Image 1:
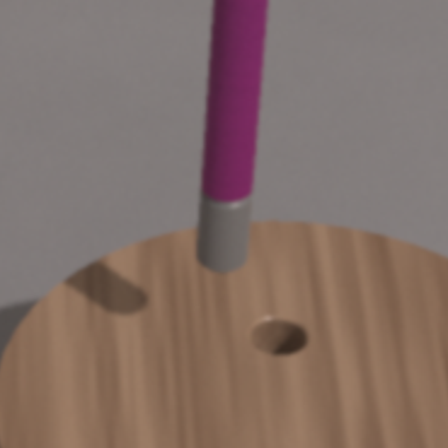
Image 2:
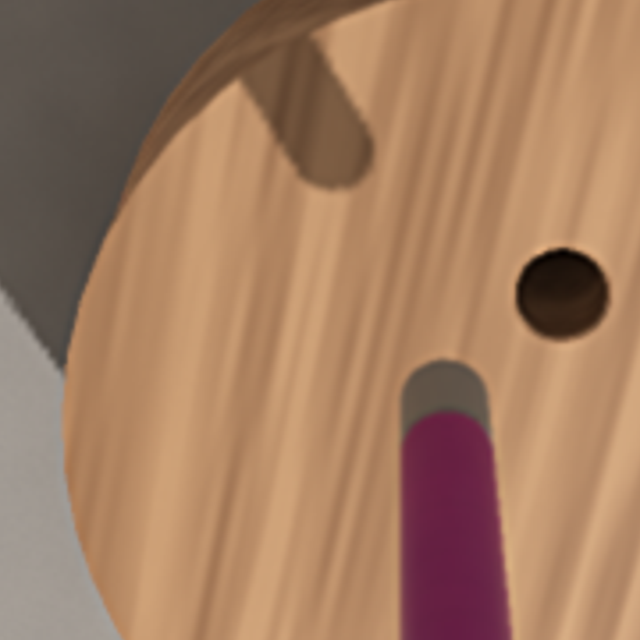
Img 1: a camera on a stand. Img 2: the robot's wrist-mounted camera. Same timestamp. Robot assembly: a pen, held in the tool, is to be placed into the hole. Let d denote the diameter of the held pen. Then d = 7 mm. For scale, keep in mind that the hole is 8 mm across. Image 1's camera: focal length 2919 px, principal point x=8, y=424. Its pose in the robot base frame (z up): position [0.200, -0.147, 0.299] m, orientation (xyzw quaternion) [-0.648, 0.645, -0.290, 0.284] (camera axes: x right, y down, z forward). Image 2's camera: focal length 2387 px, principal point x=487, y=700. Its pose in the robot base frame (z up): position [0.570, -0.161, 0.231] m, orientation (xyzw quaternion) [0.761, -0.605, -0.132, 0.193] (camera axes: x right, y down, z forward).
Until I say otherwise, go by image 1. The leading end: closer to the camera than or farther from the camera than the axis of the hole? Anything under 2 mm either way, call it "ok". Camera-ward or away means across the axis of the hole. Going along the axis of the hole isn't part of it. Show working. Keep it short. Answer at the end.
Image 1: leading end at x=221, y=261, hole at x=278, y=335
Image 2: leading end at x=444, y=397, hole at x=561, y=294
Let g be the gap along the axis, d the offset away from image 1's camera, and s the offset to the right in image 1
s ≈ -8.7 mm
In image 1 it looks 9.3 mm out along the axis: 0.77 g + 0.64 d + 0.01 s = 9.3
In image 2 it looks 6.0 mm out along the axis: 0.3 g - 0.81 d + 0.5 s = 6.0
Solving: g = 17.4 mm, d = -6.3 mm
Answer: closer
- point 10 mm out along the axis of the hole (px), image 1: x=283, y=280
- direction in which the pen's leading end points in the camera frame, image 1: [-0.01, 0.74, 0.67]
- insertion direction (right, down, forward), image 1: [-0.01, 0.74, 0.67]
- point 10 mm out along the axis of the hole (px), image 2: x=569, y=331
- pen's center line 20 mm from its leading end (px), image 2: x=448, y=491
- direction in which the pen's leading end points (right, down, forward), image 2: [-0.03, -0.45, 0.89]
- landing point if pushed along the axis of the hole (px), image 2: x=440, y=327
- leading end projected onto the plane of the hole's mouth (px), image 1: x=213, y=359

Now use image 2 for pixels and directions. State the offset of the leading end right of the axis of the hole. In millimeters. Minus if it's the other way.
-10.6

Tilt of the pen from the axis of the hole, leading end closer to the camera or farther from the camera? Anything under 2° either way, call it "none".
none
